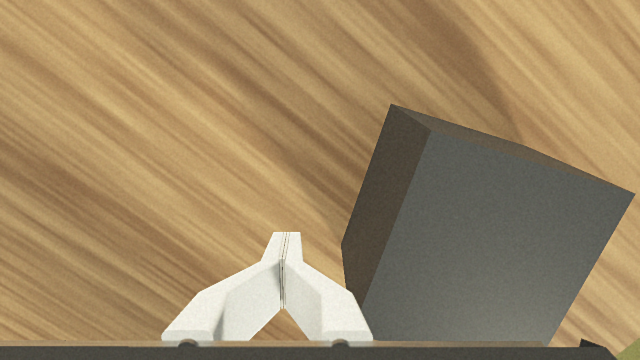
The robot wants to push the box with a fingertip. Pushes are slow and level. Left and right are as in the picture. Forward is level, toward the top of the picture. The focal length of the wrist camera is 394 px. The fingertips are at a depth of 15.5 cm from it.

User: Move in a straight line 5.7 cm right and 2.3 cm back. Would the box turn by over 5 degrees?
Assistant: Yes

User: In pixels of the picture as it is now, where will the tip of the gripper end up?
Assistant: [427, 304]

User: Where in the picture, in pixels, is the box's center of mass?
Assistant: [451, 225]

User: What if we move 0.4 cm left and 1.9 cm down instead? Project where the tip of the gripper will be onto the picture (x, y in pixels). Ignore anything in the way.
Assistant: [281, 234]

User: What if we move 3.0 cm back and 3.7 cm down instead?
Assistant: [294, 272]

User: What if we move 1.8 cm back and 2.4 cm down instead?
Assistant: [292, 263]

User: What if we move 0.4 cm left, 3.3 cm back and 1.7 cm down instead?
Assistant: [284, 300]

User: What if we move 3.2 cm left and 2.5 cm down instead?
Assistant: [220, 228]

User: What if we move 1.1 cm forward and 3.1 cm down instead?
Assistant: [291, 201]
